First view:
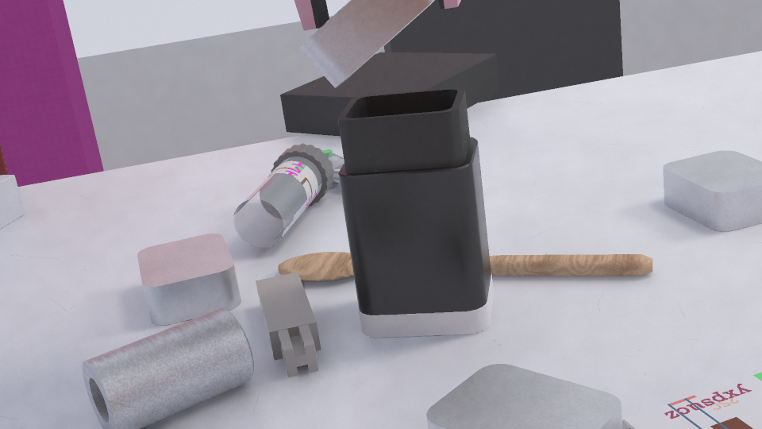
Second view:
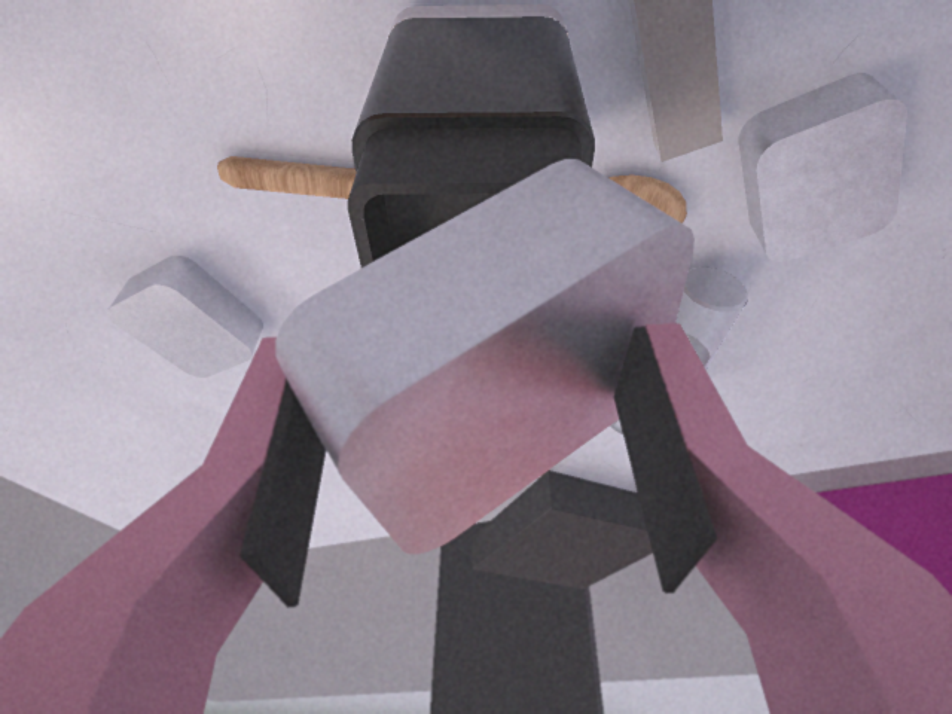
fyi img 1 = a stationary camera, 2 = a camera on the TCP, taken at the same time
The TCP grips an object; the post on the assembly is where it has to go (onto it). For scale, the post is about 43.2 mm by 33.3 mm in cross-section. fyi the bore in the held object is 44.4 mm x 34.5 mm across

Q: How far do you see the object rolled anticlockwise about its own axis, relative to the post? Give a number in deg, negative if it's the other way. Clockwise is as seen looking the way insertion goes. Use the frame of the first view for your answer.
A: 9
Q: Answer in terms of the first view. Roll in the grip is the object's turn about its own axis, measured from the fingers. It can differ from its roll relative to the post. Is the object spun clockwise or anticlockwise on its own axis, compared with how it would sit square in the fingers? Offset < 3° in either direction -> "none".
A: Anticlockwise
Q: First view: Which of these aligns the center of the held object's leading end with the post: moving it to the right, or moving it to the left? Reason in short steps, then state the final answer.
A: Leading end at (389, 36), post at (402, 103)
Gap along the axis ≈ 26.3 mm
Pushed straight on, it lands at (399, 110)
Its miss has a component of 4.2 px to the left
Scale that way ≈ 2.81 px/mm
Offset = 4.2 / 2.81 = 1.5 mm
=> Right
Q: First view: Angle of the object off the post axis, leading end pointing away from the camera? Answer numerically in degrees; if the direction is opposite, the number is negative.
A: -7
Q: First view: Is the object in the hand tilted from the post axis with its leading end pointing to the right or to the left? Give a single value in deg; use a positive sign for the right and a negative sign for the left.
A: 34
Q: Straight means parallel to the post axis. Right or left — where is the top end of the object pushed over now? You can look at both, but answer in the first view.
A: It is pushed over to the left.
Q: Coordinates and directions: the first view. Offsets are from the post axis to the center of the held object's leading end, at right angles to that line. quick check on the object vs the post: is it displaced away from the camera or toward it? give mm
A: toward the camera, 8.8 mm
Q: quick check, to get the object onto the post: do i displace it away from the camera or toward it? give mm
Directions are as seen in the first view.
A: away from the camera, 8.8 mm
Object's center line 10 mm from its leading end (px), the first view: (370, 14)
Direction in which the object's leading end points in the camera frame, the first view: [0.66, 0.73, 0.18]
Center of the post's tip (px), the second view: (471, 261)
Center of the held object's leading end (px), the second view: (464, 327)
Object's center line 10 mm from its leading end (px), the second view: (504, 370)
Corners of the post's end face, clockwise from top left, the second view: (341, 183), (598, 182), (573, 323), (373, 322)
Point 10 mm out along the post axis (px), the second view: (470, 297)
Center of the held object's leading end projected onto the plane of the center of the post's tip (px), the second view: (469, 222)
